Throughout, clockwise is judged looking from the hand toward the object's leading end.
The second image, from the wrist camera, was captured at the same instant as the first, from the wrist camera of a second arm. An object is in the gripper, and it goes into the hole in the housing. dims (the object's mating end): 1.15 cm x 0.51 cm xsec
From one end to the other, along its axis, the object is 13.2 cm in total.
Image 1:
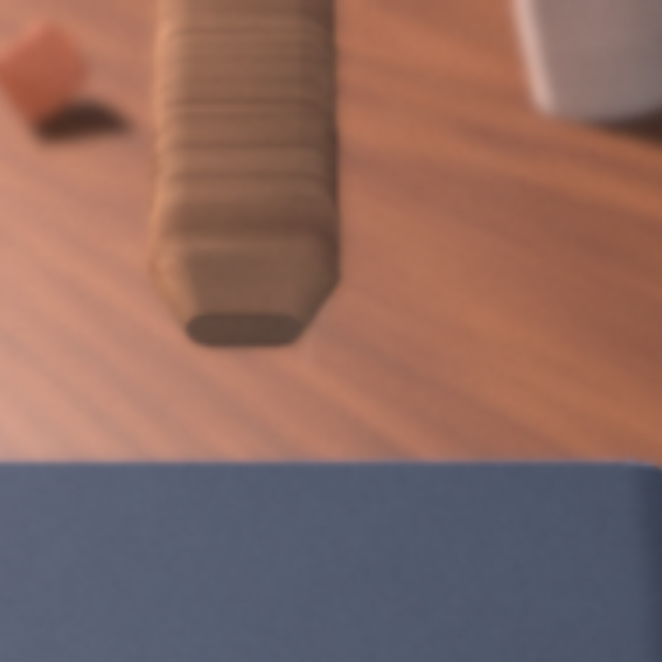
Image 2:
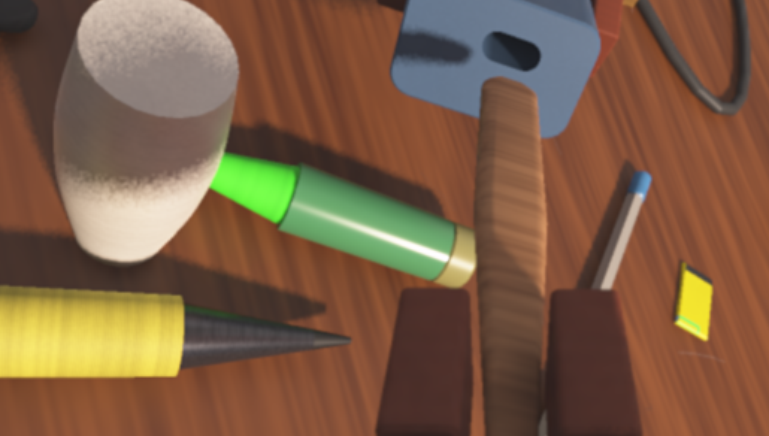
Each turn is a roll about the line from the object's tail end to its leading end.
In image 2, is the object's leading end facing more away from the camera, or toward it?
Away
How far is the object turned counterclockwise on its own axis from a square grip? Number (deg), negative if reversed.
-19
